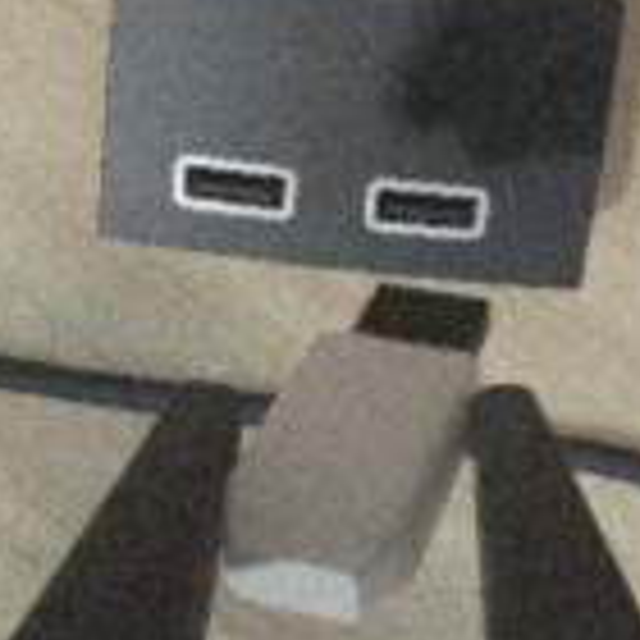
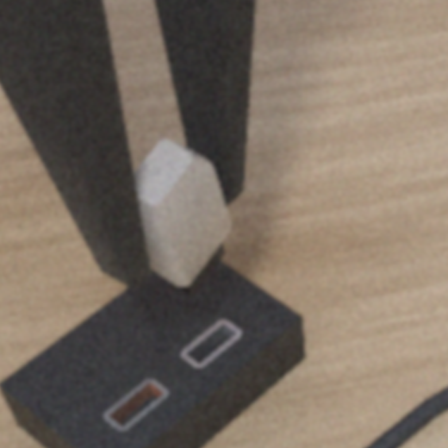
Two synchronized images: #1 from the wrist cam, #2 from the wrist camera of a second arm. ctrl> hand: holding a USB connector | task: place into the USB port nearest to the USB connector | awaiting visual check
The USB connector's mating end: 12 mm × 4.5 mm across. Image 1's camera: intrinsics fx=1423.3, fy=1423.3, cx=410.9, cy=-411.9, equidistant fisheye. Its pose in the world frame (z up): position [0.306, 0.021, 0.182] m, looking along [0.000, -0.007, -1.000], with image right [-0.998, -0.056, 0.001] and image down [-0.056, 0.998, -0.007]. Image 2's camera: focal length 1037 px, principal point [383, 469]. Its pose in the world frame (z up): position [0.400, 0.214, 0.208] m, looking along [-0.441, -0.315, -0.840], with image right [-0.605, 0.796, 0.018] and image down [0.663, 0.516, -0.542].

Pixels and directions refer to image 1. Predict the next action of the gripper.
Tilt the USB connector's back end 18° right and 10° towards the camera, pivoting on its tip. Roll it 6° clockwise, as seen from its back end. Shift the USB connector 0.0006 m left. Then push it straight in.
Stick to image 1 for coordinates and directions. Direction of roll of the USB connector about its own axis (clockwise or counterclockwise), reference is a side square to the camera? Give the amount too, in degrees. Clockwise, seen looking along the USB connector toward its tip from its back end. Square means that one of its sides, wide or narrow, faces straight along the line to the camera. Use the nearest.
counterclockwise, 20°
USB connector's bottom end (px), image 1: [434, 305]
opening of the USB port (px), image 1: [426, 209]
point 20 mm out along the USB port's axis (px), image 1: [428, 285]
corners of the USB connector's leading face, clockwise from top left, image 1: [378, 279], [490, 297], [490, 330], [379, 311]
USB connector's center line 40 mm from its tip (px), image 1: [294, 578]
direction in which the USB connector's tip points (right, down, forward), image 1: [0.30, -0.17, 0.94]
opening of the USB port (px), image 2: [211, 343]
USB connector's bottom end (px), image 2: [200, 269]
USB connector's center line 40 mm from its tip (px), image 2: [160, 174]
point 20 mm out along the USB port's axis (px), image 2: [200, 282]
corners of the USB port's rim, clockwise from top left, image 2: [184, 354], [223, 322], [238, 333], [199, 365]
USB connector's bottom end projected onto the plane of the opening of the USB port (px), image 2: [214, 342]
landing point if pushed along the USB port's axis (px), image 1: [431, 212]
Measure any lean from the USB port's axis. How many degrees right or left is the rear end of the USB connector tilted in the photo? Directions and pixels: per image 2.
6° left.
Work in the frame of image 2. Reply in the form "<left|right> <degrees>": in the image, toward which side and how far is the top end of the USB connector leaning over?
left 6
